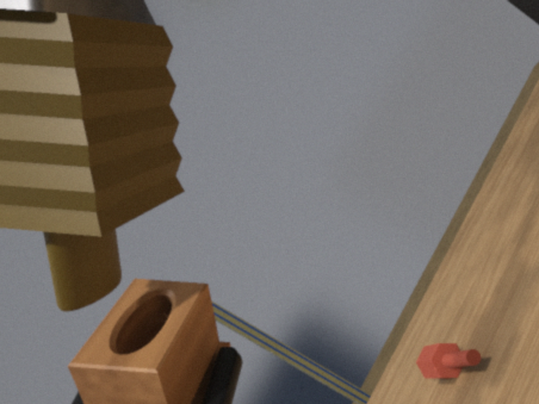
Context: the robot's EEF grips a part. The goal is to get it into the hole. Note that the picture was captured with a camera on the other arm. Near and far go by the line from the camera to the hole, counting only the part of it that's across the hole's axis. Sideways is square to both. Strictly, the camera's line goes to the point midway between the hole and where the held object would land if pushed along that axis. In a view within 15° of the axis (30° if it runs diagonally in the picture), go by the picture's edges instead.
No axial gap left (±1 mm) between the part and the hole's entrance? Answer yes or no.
no
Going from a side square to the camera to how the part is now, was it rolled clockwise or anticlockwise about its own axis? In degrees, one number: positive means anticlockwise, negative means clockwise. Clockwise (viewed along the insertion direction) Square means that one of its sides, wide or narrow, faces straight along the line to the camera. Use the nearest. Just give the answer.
-34
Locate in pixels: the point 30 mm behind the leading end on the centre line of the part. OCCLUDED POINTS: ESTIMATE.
(59, 86)
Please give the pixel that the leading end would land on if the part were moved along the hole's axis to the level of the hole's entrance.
(106, 332)
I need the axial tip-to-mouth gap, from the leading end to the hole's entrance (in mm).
8.2 mm
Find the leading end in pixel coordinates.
(92, 292)
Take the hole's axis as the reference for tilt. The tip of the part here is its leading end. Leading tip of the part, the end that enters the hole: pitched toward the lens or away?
Toward the lens
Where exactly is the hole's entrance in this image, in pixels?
(144, 319)
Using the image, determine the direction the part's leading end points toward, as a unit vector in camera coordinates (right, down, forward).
[-0.06, 0.92, 0.38]
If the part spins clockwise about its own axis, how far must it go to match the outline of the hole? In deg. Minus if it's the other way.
-1
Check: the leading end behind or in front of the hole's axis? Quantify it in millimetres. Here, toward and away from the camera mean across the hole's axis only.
in front, 0.4 mm
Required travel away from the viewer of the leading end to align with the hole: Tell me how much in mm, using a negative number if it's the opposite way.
0.4
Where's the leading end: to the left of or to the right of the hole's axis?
left
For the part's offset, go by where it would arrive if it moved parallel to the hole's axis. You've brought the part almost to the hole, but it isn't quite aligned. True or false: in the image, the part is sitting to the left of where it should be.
True
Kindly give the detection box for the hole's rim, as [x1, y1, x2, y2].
[114, 291, 171, 350]
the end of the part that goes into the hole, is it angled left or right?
left
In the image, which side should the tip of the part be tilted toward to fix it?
Right
